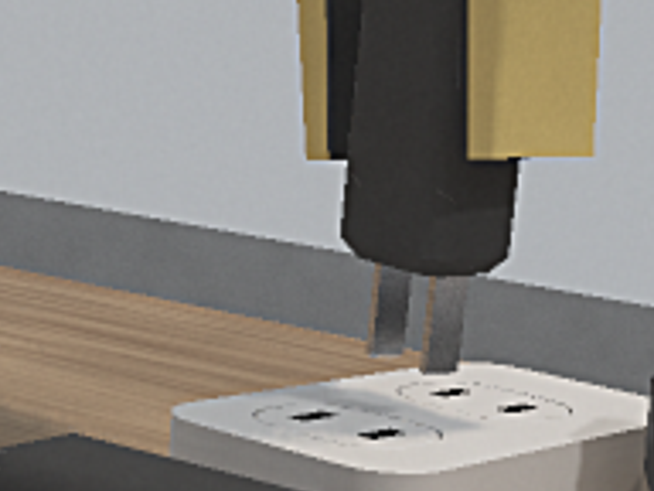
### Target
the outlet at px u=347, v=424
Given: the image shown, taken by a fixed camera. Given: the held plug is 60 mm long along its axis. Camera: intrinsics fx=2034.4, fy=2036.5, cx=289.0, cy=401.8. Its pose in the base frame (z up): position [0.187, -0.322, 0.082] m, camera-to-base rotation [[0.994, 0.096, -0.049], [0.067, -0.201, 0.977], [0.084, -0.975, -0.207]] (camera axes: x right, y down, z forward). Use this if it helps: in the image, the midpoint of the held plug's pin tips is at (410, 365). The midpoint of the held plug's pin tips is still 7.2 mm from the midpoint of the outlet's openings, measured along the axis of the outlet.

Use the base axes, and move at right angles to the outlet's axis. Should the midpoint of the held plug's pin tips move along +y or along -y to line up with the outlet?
-y

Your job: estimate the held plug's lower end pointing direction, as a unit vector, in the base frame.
[-0.01, 0.01, -1.00]

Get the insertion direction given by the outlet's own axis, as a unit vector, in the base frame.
[0.00, 0.00, -1.00]

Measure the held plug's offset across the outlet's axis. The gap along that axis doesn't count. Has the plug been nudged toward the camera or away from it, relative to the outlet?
Away from it

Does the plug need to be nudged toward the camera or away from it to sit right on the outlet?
Toward it

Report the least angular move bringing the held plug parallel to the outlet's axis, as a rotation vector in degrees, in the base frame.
[-1, -1, 0]

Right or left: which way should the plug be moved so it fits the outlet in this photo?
left

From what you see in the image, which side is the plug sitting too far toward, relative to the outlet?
The right

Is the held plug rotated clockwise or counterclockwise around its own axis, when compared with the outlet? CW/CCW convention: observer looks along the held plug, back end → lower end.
Clockwise

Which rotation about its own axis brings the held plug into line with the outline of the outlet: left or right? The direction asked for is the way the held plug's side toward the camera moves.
Right
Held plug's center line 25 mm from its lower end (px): (428, 199)
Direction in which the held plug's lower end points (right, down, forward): [-0.09, 0.97, 0.22]
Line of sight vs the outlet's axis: 78 degrees
